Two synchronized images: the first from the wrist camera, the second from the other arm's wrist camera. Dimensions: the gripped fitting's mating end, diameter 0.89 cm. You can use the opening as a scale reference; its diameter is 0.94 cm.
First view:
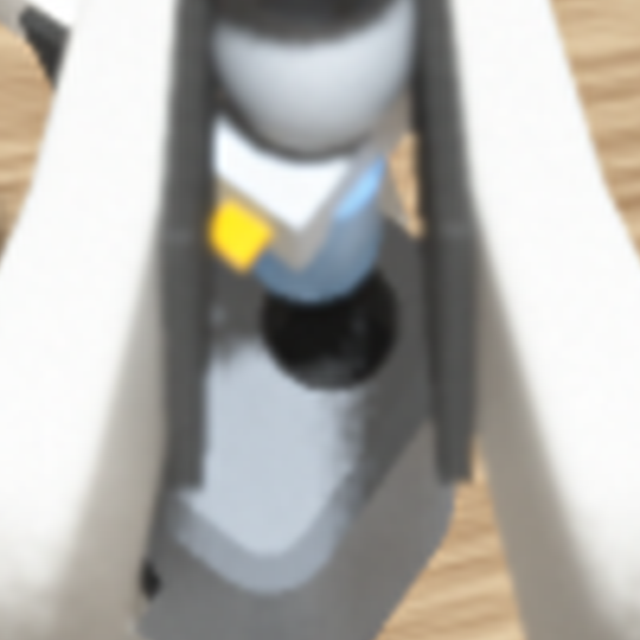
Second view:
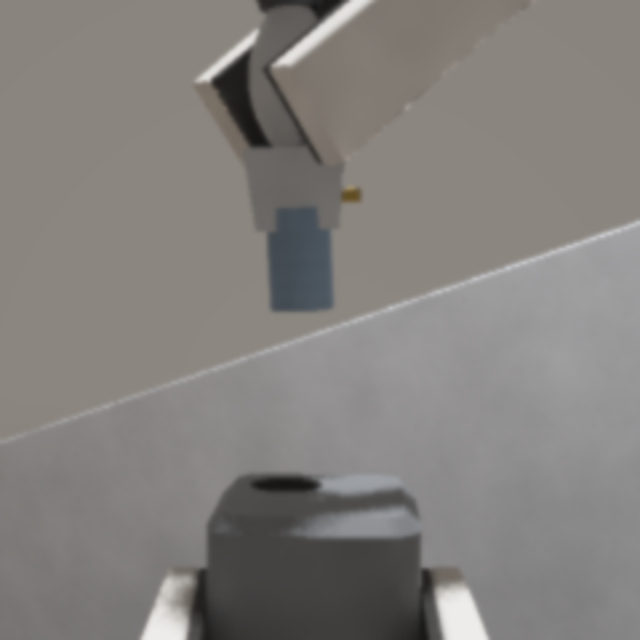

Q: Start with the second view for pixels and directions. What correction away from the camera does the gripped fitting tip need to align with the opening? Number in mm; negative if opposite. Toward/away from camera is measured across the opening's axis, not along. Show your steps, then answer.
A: The second view: tip at [302, 309], opening at [286, 484]
The first view: tip at [310, 234], opening at [330, 320]
Let g be the gap along the axis, d the offset away from the second view's camera, and s the offset to the right in the second view
s ≈ 2.1 mm
In the second view it looks 23.9 mm out along the axis: 0.98 g + 0.22 d = 23.9
In the first view it looks -1.3 mm across the axis (right is positive): 0.83 d - 0.56 s = -1.3
Solving: g = 24.4 mm, d = -0.1 mm
Final answer: +0.1
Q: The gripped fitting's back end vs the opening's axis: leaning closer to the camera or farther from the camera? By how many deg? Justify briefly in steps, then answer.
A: If it were straight, the gripped fitting would be seen about 86° from end-on
It's seen about 85° from end-on
Its back end leans 86 - 85 = 1° closer to the camera, so its tip points farther from the camera
Final answer: 1 degree closer
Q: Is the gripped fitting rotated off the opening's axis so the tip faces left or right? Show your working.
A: Tip at [302, 309]
30 mm back along its center line: [292, 83]
If it were straight, that would be at [303, 84]
The difference has a component of 10.9 px left
At about 7.52 px/mm, that's 10.9 / 7.52 = 1.4 mm
Its back end leans asin(1.4 / 30) = 3° that way, so its tip points right
Final answer: right
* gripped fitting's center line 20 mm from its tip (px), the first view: [312, 108]
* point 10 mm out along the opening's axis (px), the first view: [330, 277]
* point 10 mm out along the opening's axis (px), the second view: [286, 414]
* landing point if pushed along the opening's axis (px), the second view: [301, 484]
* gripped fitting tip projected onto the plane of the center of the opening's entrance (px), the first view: [312, 343]
